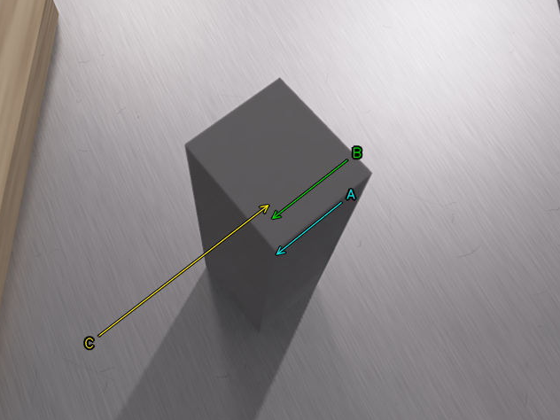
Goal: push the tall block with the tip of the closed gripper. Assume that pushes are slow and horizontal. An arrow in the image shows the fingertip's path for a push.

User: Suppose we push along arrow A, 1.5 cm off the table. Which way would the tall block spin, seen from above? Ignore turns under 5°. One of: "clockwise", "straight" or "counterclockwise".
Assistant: straight
